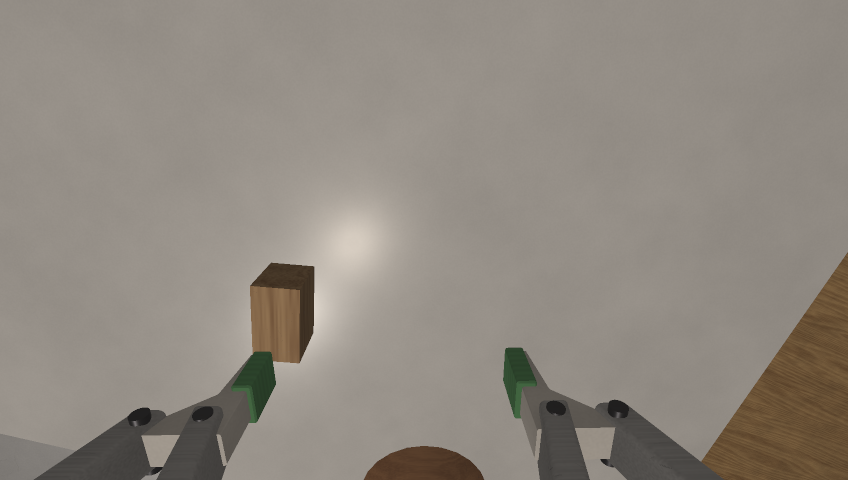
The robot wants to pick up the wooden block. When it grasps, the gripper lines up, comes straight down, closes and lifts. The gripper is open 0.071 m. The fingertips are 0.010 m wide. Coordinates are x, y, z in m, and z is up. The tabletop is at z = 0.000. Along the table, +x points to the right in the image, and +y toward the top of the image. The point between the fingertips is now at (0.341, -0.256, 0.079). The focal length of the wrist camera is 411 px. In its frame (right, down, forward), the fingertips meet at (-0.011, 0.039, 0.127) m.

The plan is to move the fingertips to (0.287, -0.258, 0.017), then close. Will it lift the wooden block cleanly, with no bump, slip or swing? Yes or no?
Yes

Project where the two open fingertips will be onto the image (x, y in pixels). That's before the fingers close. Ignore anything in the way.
(200, 288) and (357, 286)

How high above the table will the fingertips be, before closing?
0.017 m
